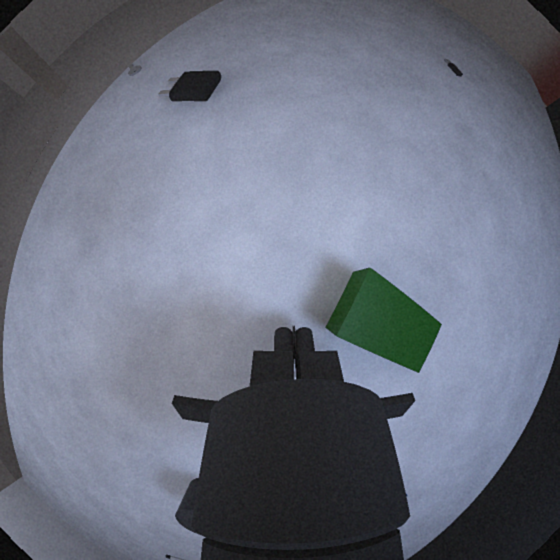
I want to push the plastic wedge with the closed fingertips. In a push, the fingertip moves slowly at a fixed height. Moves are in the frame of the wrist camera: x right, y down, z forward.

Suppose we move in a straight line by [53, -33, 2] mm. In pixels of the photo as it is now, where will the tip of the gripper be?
[369, 285]

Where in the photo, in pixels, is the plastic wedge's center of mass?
[382, 321]

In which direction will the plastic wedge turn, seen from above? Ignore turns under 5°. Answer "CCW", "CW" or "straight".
CW

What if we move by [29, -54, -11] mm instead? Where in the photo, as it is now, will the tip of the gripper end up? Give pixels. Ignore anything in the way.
[341, 252]

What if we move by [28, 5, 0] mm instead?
[334, 342]

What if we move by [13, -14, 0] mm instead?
[312, 316]

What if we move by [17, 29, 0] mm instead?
[316, 376]

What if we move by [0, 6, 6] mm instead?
[292, 342]

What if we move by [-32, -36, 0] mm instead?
[244, 282]
